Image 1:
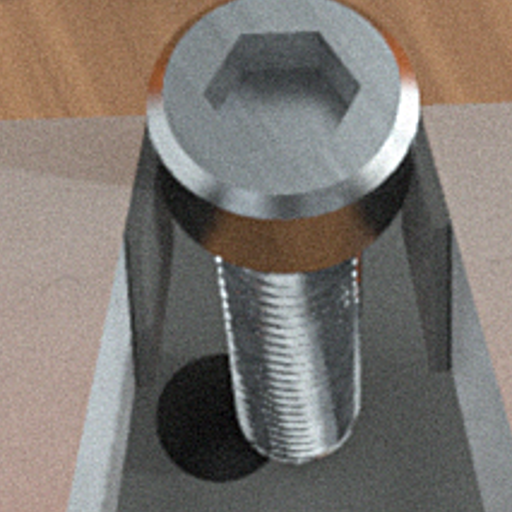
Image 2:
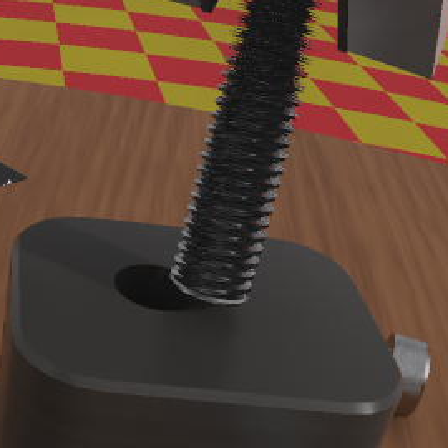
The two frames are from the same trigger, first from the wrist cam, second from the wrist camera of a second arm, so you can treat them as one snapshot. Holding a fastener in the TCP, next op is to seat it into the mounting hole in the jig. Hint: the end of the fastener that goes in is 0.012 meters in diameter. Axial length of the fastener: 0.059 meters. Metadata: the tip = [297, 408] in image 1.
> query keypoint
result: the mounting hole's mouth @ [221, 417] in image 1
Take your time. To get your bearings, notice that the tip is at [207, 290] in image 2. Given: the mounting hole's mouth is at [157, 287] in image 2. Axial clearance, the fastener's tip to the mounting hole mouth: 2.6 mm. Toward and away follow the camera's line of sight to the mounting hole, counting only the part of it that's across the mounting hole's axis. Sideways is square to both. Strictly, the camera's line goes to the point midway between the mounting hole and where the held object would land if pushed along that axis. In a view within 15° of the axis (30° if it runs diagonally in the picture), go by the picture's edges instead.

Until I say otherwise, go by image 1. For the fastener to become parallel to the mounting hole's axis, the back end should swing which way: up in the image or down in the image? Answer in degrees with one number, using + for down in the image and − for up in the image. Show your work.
Tip at [297, 408]
50 mm back along its center line: [285, 155]
If it were straight, that would be at [297, 291]
The difference has a component of 139.7 px up in the image
At about 13.5 px/mm, that's 139.7 / 13.5 = 10.3 mm
Its back end leans asin(10.3 / 50) = 12° that way, so its tip points down in the image
Answer: 12
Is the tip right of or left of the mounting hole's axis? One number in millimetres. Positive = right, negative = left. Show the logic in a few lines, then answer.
Tip at [297, 408], mounting hole at [221, 417]
Gap along the axis ≈ 2.6 mm
Pushed straight in, it lands at [297, 412]
Its miss has a component of 76.6 px right
Scale that way ≈ 10.17 px/mm
Offset = 76.6 / 10.17 = 7.5 mm
Answer: 7.5
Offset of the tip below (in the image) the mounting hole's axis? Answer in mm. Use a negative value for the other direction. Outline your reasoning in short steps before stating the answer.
Tip at [297, 408], mounting hole at [221, 417]
Gap along the axis ≈ 2.6 mm
Pushed straight in, it lands at [297, 412]
Its miss has a component of 5.6 px up in the image
Scale that way ≈ 10.06 px/mm
Offset = 5.6 / 10.06 = 0.6 mm
Answer: -0.6
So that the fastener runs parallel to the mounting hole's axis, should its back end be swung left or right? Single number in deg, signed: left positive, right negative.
-1
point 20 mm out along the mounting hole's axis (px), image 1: [211, 381]
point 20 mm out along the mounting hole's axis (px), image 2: [180, 161]
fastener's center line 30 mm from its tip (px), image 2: [261, 84]
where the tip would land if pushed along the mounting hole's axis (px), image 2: [203, 306]
